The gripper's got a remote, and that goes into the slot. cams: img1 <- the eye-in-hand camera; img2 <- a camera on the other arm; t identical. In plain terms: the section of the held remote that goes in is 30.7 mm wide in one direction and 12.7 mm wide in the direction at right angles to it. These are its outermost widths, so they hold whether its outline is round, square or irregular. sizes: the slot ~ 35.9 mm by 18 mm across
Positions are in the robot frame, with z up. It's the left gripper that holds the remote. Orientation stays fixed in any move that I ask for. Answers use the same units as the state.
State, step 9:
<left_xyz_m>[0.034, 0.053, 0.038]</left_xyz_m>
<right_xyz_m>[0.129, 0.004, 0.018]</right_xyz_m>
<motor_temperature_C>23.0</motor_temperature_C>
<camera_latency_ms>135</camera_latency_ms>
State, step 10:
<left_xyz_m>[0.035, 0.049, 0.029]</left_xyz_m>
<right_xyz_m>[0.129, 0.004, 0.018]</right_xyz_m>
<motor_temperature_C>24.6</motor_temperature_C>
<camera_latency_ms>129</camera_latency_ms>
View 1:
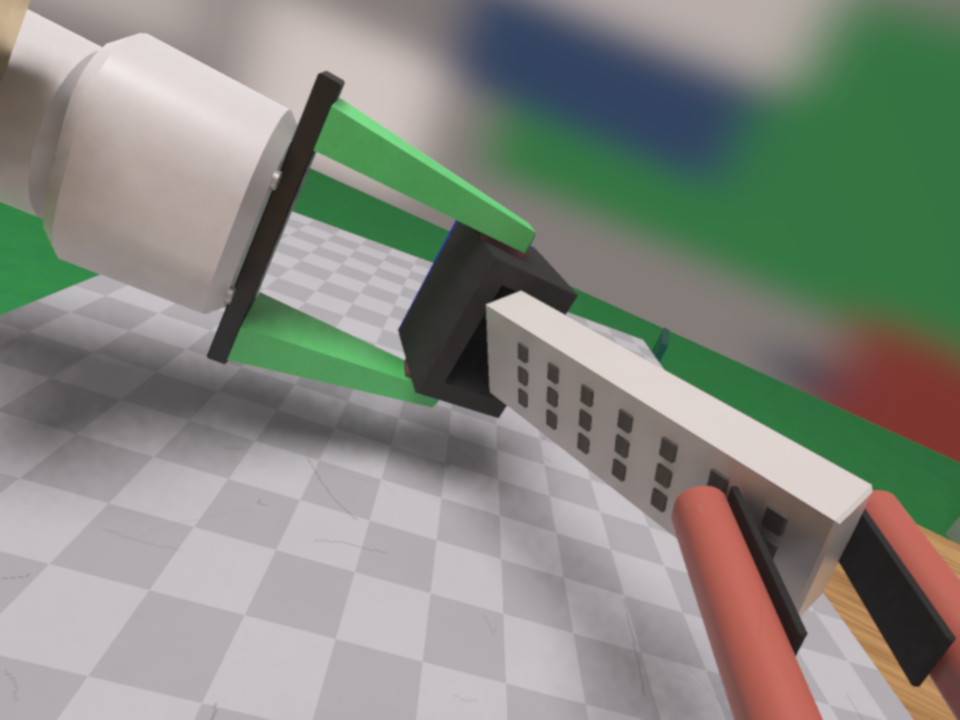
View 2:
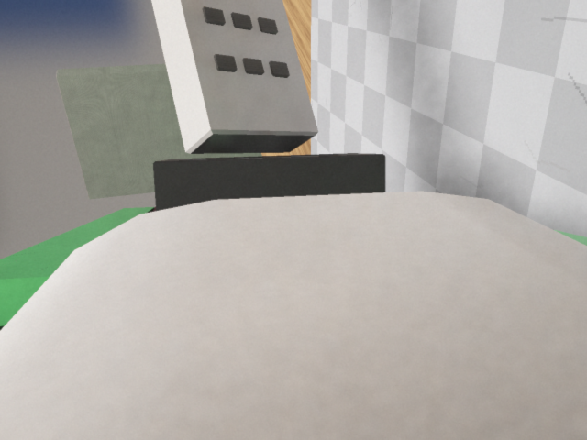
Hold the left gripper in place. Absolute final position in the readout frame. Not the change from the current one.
[0.035, 0.049, 0.029]

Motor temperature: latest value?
24.6 C
